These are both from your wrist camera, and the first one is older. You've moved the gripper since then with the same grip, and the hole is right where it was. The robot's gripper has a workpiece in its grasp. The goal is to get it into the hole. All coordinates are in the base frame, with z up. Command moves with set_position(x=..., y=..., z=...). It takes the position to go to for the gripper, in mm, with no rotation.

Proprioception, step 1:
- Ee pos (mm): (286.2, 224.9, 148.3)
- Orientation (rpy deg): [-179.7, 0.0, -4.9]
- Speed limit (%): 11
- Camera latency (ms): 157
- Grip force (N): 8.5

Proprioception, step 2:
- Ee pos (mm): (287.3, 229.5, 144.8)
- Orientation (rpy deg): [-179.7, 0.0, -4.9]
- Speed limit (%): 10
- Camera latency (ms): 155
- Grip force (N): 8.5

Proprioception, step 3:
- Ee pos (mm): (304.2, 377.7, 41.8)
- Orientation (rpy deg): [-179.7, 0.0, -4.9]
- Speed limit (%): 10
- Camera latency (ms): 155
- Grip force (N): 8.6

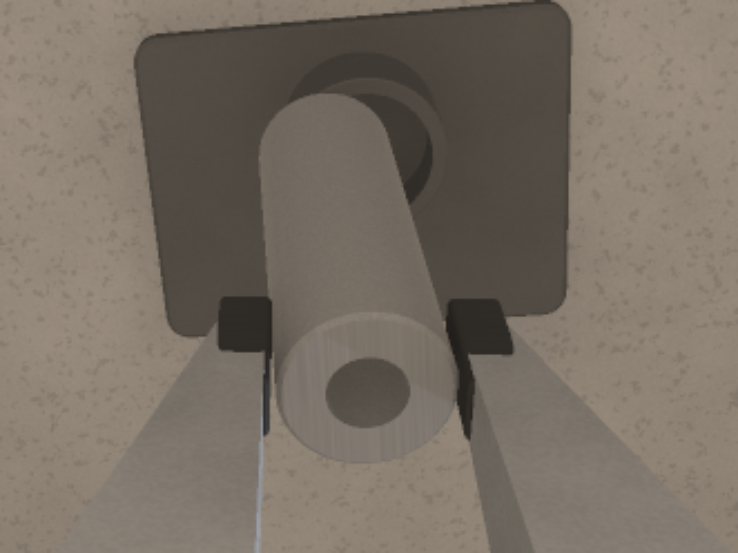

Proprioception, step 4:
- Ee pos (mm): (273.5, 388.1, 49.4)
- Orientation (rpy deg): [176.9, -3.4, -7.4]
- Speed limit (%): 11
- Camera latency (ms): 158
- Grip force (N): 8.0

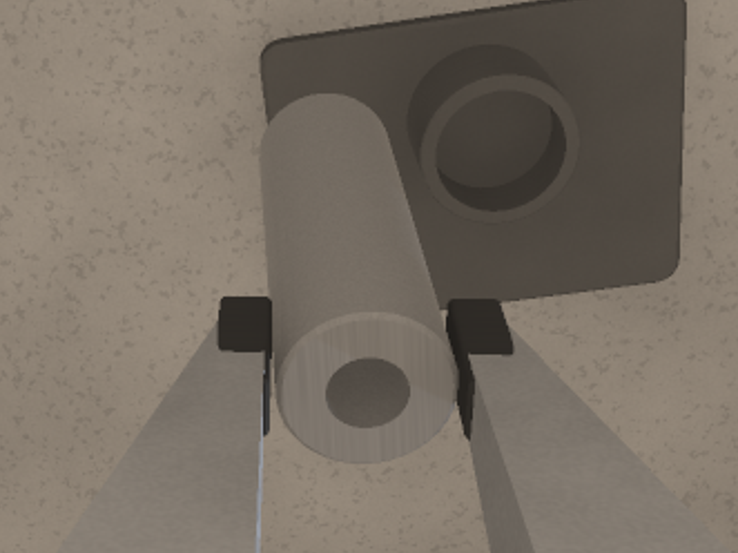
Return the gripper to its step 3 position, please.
set_position(x=304.2, y=377.7, z=41.8)

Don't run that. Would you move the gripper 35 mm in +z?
set_position(x=273.5, y=388.1, z=84.4)
